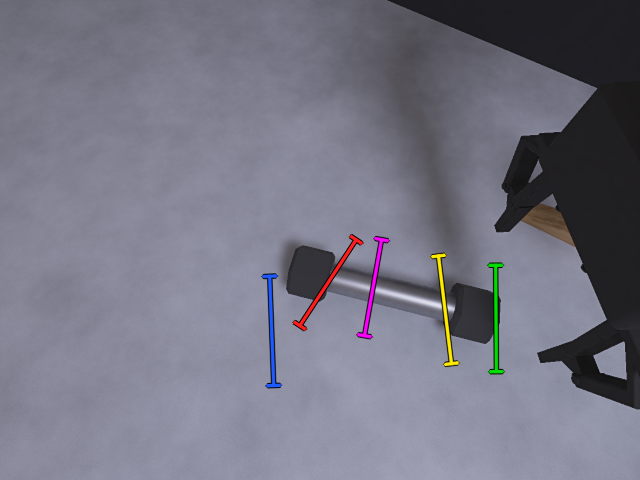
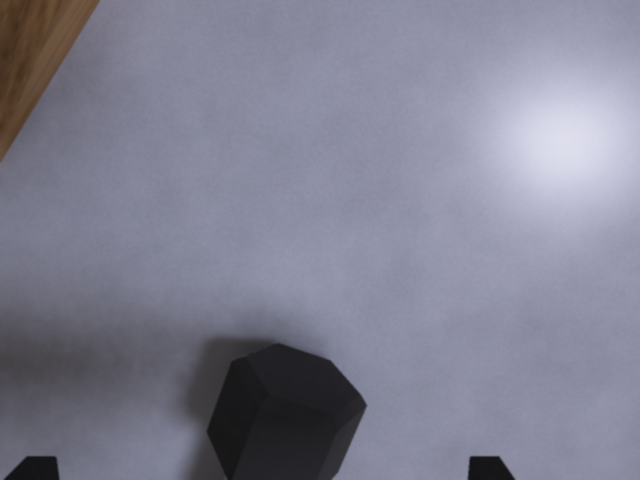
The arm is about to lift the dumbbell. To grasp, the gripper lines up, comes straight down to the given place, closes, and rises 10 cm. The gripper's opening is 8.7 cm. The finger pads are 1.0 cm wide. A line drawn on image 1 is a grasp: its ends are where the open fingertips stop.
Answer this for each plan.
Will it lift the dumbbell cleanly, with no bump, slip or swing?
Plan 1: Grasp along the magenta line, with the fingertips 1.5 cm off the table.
Yes.
